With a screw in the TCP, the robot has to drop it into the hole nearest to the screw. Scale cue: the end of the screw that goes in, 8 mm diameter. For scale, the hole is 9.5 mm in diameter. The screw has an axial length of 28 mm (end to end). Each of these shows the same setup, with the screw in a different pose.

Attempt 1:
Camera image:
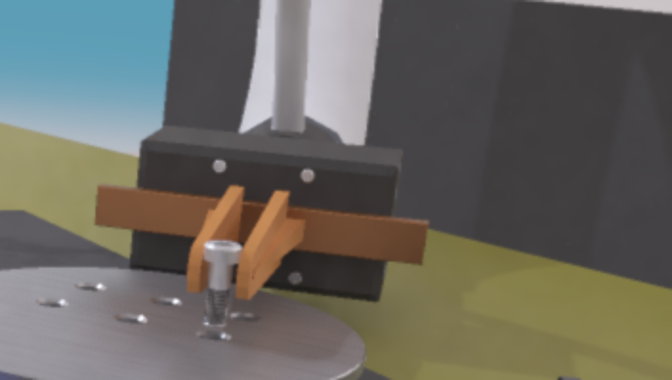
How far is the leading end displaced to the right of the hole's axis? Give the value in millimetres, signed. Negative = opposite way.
0.0

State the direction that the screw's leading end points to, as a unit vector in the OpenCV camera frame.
[-0.06, 0.95, 0.29]

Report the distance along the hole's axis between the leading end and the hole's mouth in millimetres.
3.9 mm

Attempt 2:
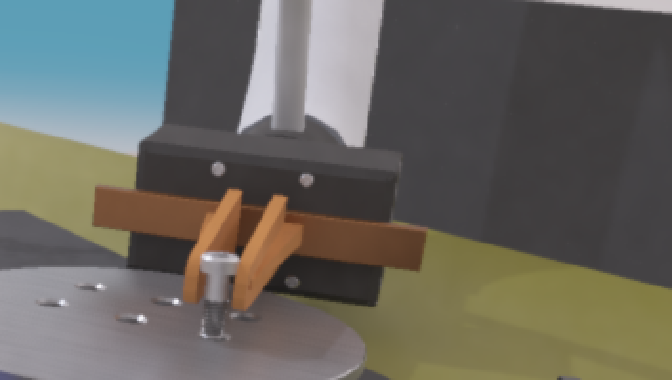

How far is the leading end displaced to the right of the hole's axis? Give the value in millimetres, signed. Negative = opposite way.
-0.3

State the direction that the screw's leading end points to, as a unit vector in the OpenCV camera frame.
[-0.05, 0.96, 0.28]

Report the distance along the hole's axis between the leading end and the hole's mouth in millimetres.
0.7 mm
